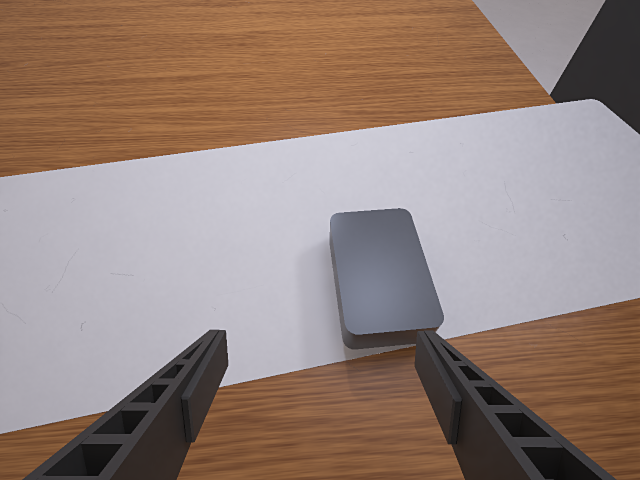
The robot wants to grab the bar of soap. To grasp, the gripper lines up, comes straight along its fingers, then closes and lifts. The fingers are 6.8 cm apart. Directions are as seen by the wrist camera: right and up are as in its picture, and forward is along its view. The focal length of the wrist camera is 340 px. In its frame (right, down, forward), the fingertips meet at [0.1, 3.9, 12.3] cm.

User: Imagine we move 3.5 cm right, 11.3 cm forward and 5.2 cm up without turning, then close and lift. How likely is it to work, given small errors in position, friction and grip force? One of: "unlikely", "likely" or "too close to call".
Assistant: too close to call
